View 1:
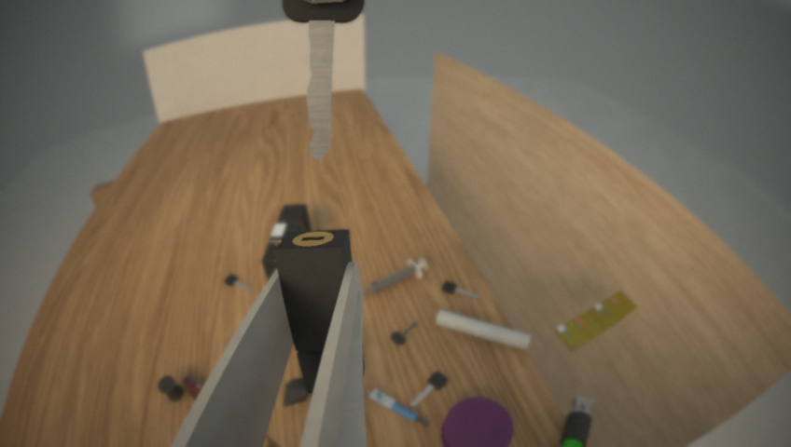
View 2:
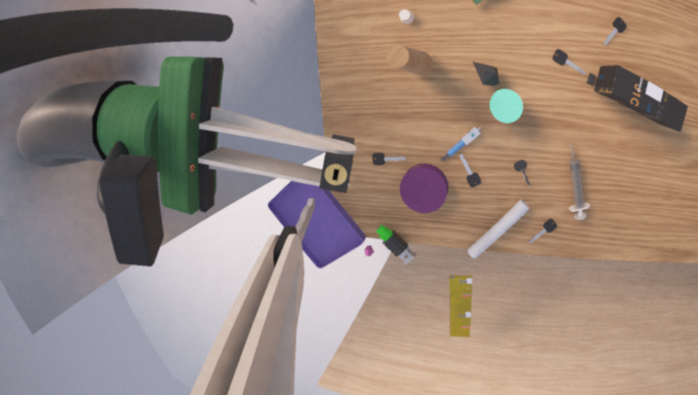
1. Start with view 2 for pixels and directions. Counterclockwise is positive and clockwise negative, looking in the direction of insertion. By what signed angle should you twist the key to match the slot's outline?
-14°
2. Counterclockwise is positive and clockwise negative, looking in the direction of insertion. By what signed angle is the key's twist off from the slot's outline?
+14°
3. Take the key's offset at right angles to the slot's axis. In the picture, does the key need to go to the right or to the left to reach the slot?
It needs to go to the right.
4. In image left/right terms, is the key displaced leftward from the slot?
Yes
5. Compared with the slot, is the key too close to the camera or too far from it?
Too far
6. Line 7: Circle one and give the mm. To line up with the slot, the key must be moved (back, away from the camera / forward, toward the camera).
Forward, toward the camera, 6.9 mm
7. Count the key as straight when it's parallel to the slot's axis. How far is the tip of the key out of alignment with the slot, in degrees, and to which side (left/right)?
2 degrees, right
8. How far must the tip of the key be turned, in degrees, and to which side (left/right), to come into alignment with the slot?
2 degrees, left
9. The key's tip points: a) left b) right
b
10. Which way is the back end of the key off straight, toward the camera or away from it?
Away from the camera, by 5°.
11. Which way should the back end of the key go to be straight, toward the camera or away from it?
Toward the camera, by 5°.
